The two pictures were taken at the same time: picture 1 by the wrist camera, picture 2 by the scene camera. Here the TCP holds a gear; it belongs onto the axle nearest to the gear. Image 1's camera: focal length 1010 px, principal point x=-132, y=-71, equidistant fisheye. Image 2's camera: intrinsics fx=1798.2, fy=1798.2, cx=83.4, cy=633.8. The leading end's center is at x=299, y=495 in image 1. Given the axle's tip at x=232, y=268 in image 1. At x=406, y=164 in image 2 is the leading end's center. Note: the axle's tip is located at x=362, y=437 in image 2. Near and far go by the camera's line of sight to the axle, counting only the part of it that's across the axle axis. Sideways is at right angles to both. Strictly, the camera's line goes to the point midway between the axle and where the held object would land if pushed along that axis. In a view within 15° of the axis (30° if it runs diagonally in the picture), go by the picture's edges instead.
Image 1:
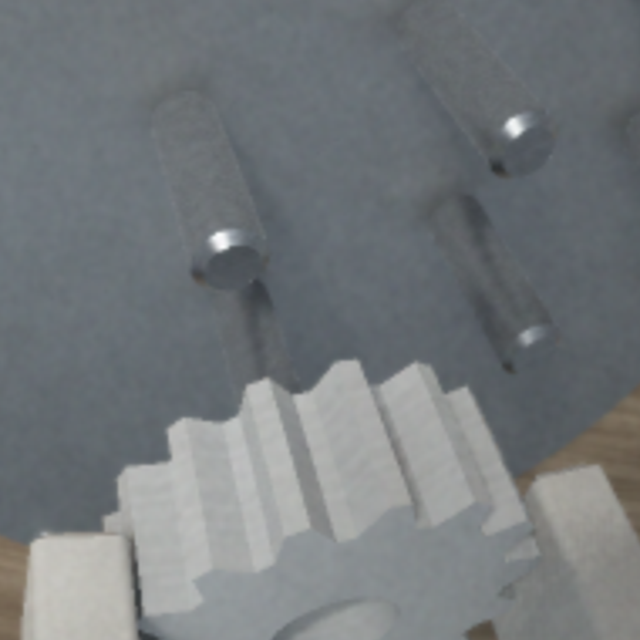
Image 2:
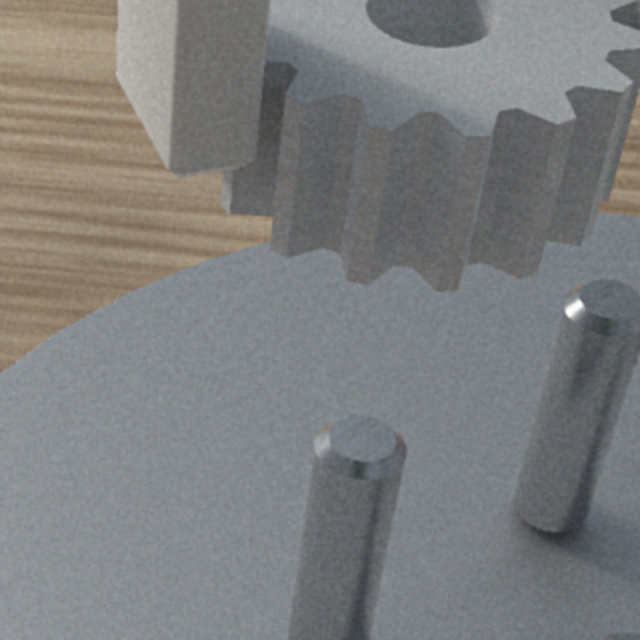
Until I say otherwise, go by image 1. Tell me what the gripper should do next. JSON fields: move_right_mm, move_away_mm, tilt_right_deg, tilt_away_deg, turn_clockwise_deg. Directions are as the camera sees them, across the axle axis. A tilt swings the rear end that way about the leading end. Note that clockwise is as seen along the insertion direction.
{"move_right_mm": 0.1, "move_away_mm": 0.3, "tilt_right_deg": 0, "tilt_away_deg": 0, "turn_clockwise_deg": 0}
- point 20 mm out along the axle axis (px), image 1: x=262, y=365
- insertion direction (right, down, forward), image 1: [0.09, -0.36, 0.93]
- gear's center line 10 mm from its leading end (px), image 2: x=419, y=86
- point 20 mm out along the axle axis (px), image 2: x=382, y=318
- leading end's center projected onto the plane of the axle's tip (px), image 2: x=360, y=436
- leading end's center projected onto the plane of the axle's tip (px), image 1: x=232, y=267
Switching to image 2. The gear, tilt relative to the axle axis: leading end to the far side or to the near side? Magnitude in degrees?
0°
